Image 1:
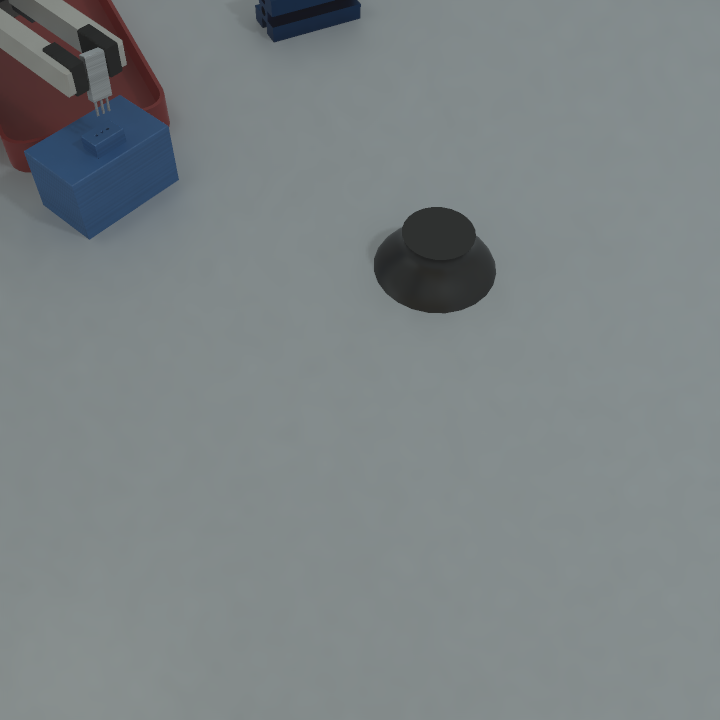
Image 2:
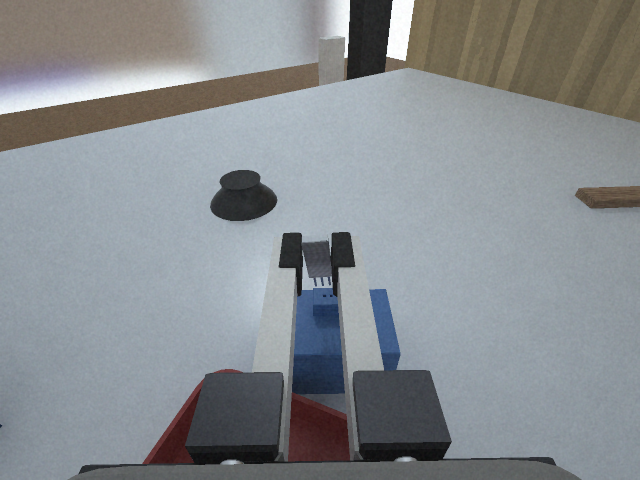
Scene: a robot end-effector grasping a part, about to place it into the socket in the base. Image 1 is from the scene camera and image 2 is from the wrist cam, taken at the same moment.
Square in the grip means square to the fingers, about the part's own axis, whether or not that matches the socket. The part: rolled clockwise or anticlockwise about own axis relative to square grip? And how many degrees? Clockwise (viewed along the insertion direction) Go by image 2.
1° clockwise

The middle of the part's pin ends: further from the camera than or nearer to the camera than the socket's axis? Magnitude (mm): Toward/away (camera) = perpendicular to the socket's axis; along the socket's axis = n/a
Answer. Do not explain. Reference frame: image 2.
1.0 mm nearer

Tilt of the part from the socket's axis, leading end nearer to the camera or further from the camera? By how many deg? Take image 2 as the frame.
6° further

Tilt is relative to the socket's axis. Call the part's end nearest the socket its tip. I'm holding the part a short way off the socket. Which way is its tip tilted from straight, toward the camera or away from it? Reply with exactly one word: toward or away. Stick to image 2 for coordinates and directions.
away

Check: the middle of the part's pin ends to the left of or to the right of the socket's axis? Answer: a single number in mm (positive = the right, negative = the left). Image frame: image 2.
-4.3

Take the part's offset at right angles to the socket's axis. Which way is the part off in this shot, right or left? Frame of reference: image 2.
It's off to the left.

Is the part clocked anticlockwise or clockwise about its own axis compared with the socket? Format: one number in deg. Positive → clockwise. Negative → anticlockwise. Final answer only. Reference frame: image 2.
+1

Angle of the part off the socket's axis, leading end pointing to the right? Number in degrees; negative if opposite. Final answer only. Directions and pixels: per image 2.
+6

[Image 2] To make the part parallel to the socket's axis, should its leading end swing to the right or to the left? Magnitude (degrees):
6° left

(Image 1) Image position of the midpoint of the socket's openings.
[101, 132]

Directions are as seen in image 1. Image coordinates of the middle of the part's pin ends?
[103, 113]

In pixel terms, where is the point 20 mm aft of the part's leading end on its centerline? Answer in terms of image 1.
[96, 77]

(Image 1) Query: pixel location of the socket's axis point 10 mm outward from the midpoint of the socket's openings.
[97, 116]

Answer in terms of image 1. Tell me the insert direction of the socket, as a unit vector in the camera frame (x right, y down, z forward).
[-0.02, 0.60, 0.80]

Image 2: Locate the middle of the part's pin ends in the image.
[323, 284]

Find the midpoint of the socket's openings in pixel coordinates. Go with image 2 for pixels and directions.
[331, 295]

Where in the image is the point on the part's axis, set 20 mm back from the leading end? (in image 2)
[318, 258]

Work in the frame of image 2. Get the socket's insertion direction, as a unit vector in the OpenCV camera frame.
[0.00, 0.77, 0.63]

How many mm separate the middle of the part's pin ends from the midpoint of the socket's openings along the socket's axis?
9.2 mm

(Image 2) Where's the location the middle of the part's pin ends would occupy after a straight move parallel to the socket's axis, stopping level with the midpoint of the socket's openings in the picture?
[322, 297]

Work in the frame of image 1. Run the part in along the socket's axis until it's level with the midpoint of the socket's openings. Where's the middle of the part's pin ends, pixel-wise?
[107, 127]
